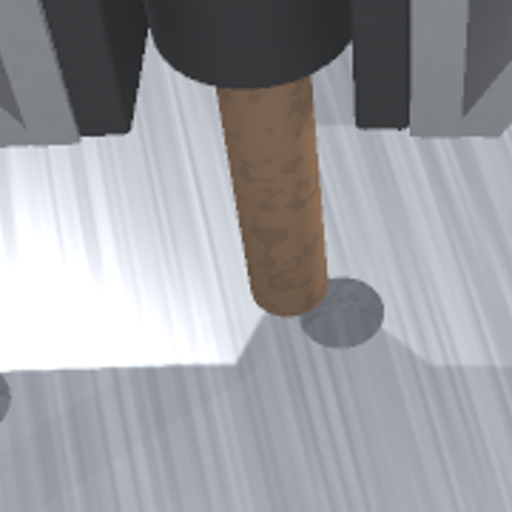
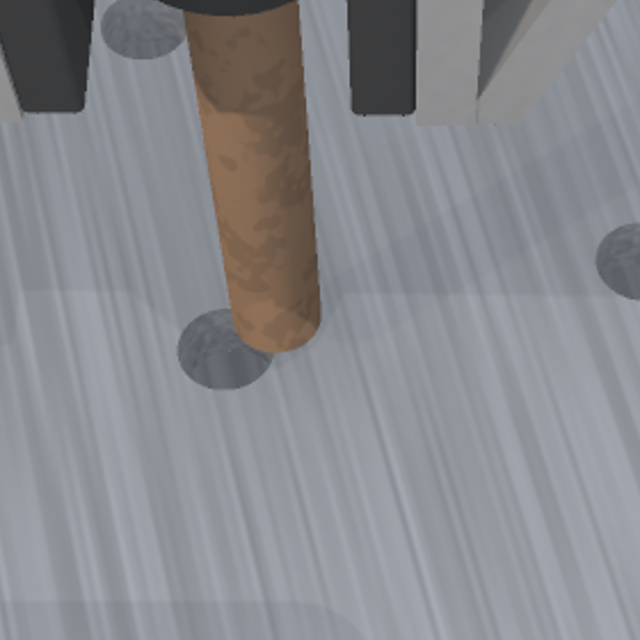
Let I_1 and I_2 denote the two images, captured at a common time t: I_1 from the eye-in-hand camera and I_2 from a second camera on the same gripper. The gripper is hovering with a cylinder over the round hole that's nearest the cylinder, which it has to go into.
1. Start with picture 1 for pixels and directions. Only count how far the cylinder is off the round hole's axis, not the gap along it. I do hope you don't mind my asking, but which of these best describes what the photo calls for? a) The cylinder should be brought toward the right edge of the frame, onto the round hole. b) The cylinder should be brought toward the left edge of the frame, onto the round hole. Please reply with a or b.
a
